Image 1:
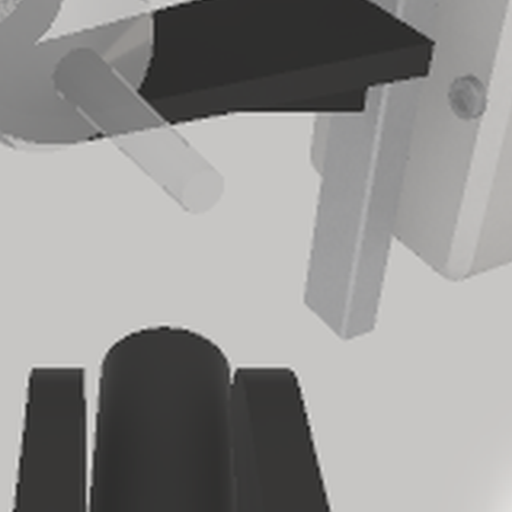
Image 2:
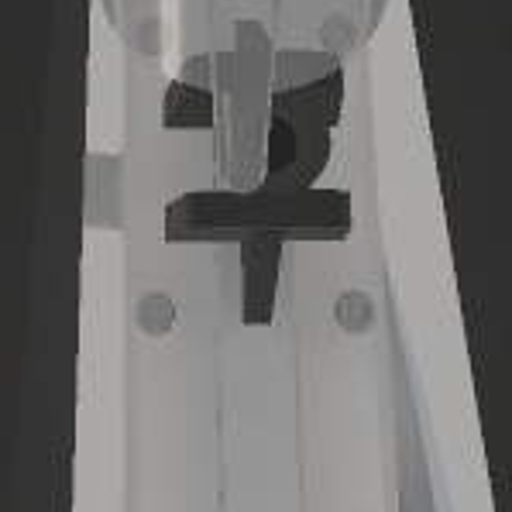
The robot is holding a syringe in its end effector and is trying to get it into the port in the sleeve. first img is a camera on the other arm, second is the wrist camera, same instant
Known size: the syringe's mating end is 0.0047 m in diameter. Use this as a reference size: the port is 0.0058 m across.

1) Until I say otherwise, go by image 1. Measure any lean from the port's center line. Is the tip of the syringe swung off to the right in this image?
Yes.

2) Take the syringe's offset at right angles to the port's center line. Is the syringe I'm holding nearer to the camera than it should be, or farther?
It's nearer than it should be.

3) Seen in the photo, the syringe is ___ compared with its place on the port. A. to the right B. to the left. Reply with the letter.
A

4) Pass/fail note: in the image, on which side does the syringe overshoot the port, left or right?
Right
